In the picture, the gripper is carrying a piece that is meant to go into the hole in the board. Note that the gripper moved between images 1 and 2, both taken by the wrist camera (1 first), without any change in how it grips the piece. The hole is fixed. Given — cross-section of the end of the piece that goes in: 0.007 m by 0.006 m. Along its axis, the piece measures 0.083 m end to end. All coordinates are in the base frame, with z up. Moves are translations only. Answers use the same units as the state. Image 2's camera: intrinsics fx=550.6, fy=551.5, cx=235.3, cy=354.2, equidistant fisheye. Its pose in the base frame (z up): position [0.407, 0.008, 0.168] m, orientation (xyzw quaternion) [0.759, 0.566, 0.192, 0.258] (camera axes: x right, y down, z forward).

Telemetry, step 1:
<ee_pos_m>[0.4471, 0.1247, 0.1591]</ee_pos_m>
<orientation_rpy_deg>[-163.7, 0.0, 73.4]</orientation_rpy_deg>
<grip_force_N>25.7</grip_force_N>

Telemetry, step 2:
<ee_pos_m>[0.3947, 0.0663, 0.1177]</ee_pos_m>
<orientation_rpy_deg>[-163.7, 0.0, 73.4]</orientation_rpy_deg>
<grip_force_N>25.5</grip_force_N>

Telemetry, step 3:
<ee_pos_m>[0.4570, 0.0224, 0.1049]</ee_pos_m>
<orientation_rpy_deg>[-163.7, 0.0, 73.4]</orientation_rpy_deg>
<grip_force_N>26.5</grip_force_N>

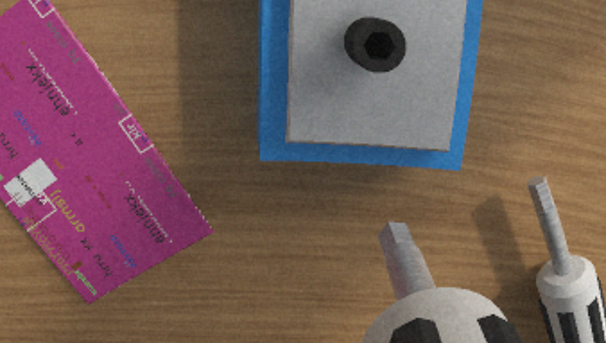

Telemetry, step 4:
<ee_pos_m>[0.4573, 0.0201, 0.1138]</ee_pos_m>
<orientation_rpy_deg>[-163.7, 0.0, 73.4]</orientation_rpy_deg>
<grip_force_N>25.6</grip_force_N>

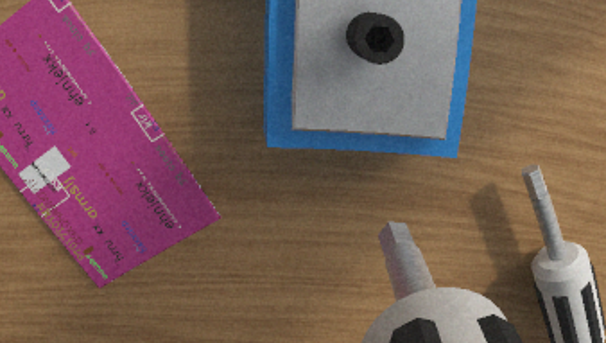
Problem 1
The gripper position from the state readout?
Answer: [0.4573, 0.0201, 0.1138]
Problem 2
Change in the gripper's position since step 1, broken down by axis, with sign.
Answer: [0.0102, -0.1046, -0.0453]
